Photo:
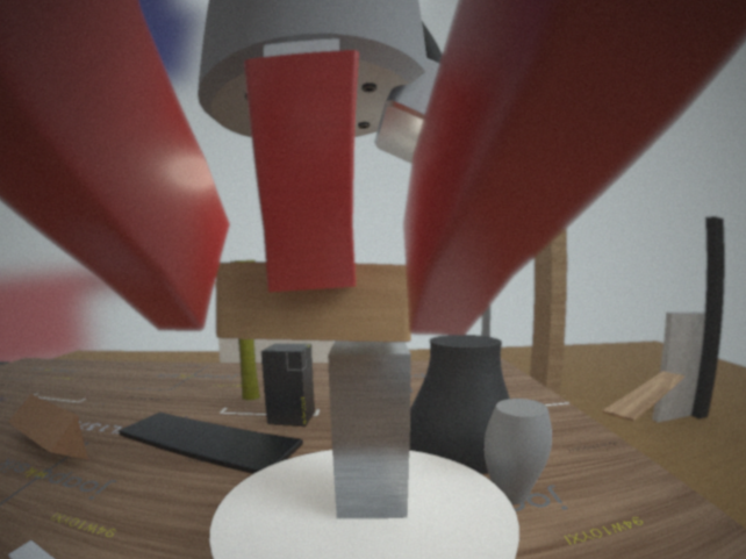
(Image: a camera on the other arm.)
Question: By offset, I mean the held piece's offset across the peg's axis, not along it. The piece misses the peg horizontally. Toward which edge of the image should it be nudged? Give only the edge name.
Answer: right

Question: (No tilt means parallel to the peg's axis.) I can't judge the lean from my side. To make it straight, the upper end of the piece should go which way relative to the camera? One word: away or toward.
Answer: toward

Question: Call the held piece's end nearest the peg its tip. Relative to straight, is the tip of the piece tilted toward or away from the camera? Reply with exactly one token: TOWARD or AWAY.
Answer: TOWARD

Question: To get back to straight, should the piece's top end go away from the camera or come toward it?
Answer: Toward

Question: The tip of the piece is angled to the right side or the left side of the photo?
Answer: It is angled to the left side.

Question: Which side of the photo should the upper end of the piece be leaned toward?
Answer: The left.
